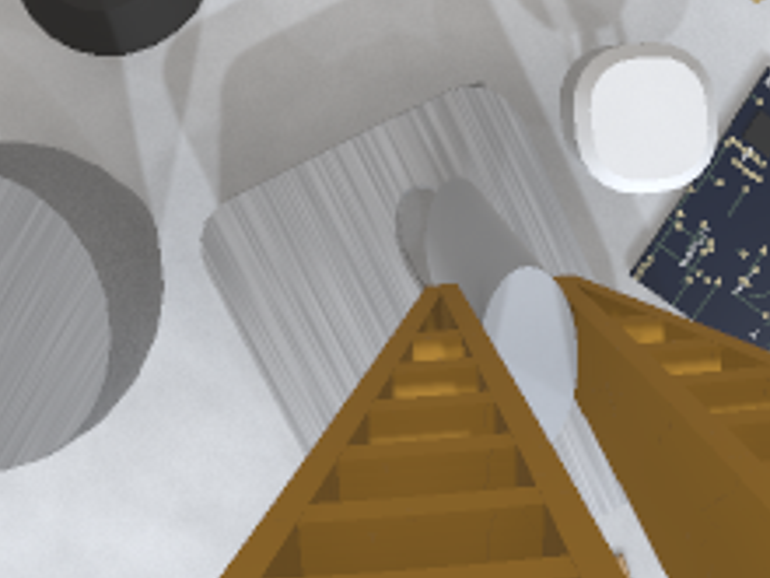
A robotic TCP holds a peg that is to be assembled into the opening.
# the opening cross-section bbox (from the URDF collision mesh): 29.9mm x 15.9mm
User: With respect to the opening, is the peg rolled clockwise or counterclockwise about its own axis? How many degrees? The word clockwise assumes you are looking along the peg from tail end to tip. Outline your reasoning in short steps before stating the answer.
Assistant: Across its tip, its midline runs from (426, 247) to (494, 242)
Matched to the opening, that would run from (429, 259) to (491, 229)
So it's rolled about 23° clockwise
So: 23° clockwise

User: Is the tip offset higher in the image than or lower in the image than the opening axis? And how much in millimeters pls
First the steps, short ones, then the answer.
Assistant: Tip at (460, 244), opening at (444, 252)
Gap along the axis ≈ 11.2 mm
Pushed straight in, it lands at (458, 235)
Its miss has a component of 17.4 px up in the image
Scale that way ≈ 4.54 px/mm
Offset = 17.4 / 4.54 = 3.8 mm
So: 3.8 mm higher

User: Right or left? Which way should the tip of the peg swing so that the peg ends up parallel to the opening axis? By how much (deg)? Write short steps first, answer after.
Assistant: Tip at (460, 244)
50 mm back along its center line: (502, 319)
If it were straight, that would be at (473, 300)
The difference has a component of 30.1 px right
At about 6.23 px/mm, that's 30.1 / 6.23 = 4.8 mm
Its tail end leans asin(4.8 / 50) = 6° that way, so its tip points left
So: 6° right

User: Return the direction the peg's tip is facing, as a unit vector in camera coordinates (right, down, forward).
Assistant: [0.03, -0.30, 0.95]

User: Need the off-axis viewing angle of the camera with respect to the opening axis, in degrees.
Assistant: 11

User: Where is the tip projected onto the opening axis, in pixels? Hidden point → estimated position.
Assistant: (445, 262)
